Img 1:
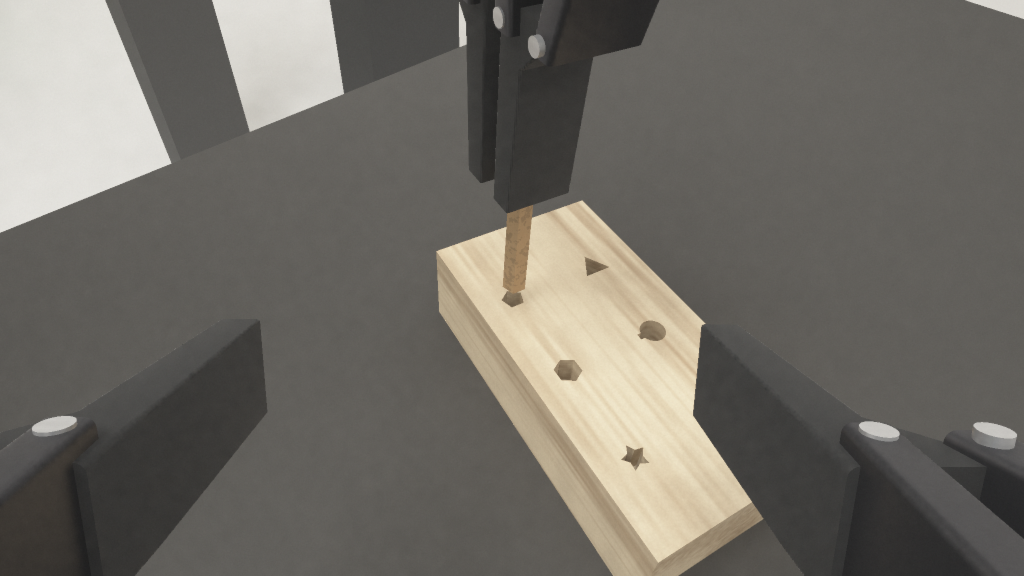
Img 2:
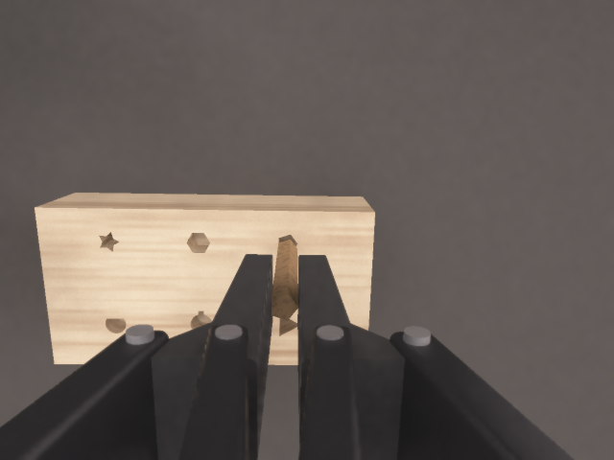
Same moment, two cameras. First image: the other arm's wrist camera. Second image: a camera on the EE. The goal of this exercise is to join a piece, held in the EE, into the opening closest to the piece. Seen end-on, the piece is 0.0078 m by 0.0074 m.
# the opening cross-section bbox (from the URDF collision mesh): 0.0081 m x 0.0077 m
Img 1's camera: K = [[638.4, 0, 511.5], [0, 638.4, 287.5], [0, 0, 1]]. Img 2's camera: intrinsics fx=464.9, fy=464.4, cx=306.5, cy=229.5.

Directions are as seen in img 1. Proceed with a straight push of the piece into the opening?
Yes. It's lined up and straight, so guide it straight in.

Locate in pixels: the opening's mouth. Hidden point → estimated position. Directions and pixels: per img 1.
[512, 298]

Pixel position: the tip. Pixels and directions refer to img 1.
[514, 285]

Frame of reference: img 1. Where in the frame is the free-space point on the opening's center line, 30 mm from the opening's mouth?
[517, 236]

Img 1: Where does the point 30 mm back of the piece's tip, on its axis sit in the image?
[519, 220]

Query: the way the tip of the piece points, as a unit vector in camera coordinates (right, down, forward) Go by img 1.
[-0.05, 0.68, 0.73]

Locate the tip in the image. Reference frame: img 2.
[286, 248]

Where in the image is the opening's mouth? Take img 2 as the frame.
[287, 243]

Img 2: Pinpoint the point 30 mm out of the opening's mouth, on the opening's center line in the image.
[286, 268]

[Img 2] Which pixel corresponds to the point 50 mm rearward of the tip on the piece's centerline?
[283, 299]

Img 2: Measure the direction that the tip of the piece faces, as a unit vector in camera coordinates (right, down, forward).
[-0.02, -0.25, 0.97]

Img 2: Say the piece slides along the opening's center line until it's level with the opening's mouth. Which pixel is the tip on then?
[287, 244]

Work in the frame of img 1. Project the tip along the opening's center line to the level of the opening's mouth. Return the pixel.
[513, 298]

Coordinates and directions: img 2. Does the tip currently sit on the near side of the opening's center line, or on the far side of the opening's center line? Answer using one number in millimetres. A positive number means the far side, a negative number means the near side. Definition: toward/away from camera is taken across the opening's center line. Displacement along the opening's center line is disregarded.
0

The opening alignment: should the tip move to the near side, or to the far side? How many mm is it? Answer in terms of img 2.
0 mm
